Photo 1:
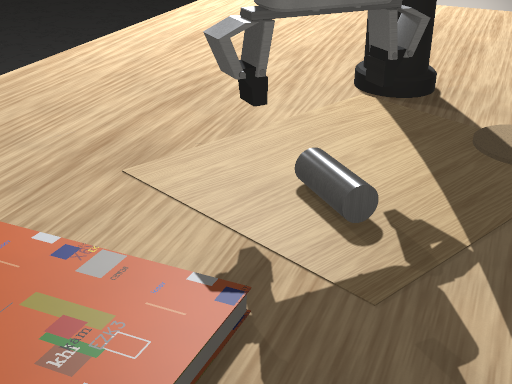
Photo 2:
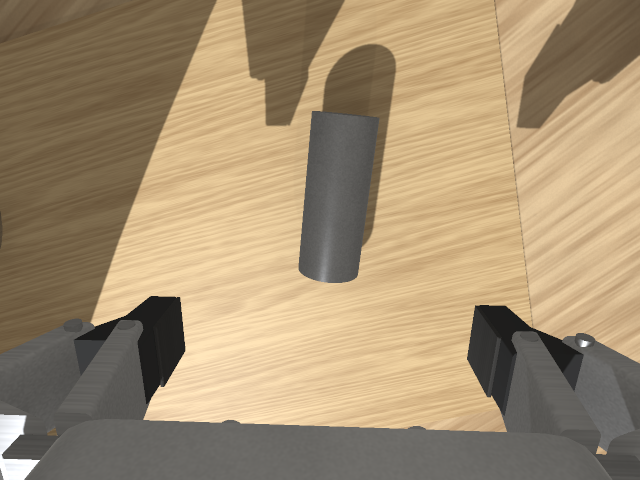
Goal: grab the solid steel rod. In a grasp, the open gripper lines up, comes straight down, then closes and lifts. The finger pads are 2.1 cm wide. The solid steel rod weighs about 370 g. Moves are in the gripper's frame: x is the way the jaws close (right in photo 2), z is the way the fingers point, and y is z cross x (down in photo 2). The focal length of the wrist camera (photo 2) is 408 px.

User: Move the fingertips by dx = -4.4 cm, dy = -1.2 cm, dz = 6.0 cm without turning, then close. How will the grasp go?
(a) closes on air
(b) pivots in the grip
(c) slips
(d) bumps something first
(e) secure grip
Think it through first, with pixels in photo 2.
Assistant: Open fingertips: (132, 234) and (337, 239)
Their height above the table: 1.4 cm
Way in: a finger hits the solid steel rod at (339, 227).
Answer: d
